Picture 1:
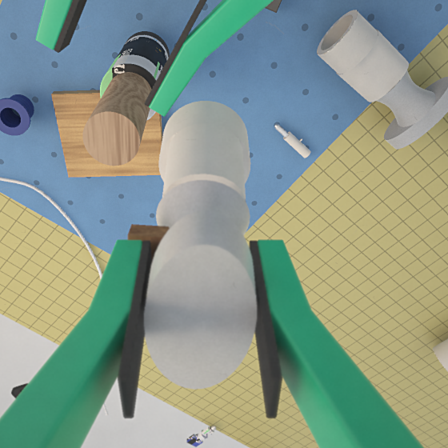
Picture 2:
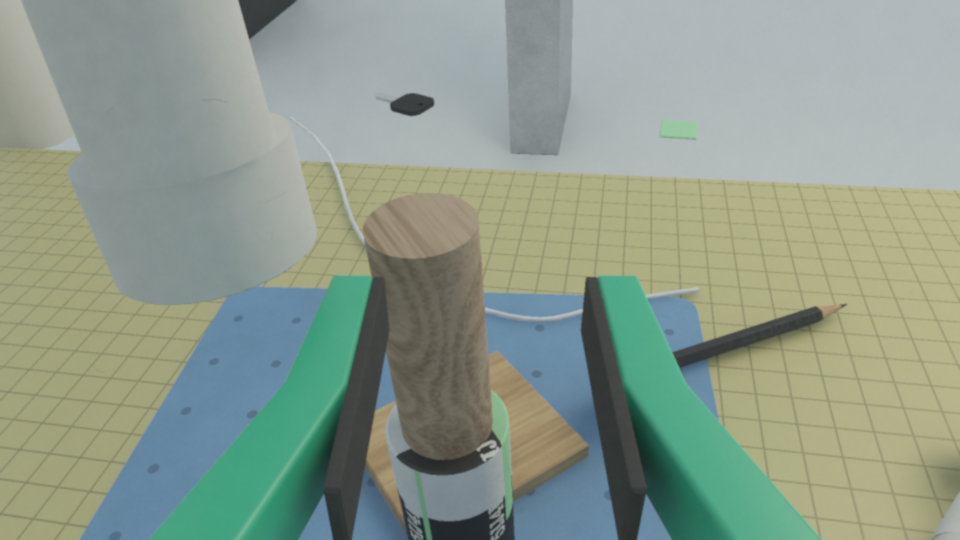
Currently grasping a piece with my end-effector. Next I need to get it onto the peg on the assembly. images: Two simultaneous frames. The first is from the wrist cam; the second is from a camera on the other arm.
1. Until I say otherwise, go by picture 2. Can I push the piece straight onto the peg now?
No. Tilt the piece's tail end 8° toward the viewer, pivoting on its leading end. Shift the piece 32.5 mm to the right and 12.2 mm away from the viewer. Then slide it straight on.
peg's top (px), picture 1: [111, 139]
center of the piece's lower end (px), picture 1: [205, 140]
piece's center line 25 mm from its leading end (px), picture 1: [204, 181]
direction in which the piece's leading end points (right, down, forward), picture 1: [0.02, -0.66, 0.75]
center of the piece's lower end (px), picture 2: [219, 251]
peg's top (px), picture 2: [420, 223]
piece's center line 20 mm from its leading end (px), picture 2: [175, 122]
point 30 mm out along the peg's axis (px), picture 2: [399, 62]
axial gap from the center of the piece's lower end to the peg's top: 10.6 mm
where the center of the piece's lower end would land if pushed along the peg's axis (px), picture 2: [238, 306]
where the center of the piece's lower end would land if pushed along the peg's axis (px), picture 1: [205, 129]
